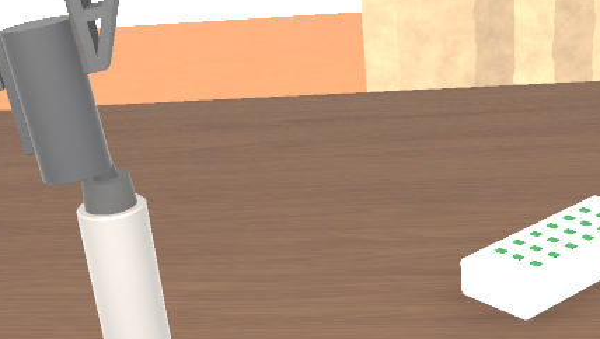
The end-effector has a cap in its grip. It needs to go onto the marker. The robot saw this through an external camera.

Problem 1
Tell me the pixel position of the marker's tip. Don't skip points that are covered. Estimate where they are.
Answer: (101, 156)
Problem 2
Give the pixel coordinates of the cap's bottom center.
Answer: (78, 173)
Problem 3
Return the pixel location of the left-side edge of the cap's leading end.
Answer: (43, 181)
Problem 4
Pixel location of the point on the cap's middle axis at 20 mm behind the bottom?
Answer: (58, 101)
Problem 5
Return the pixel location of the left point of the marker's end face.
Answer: (93, 158)
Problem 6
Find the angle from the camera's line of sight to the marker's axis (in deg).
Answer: 71
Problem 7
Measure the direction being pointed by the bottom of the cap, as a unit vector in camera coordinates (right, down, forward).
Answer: [0.18, 0.90, 0.41]
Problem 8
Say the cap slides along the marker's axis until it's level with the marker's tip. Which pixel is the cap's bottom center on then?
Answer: (79, 177)
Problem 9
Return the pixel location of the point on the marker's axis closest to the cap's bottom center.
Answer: (100, 152)
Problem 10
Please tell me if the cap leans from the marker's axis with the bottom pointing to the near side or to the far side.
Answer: Near side
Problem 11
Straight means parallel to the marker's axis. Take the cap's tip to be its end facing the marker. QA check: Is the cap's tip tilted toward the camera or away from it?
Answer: The tip is tilted 6° toward the camera.
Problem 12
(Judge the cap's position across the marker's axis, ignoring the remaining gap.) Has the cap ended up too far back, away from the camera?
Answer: No
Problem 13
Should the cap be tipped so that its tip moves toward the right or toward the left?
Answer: Its tip should move toward the left.
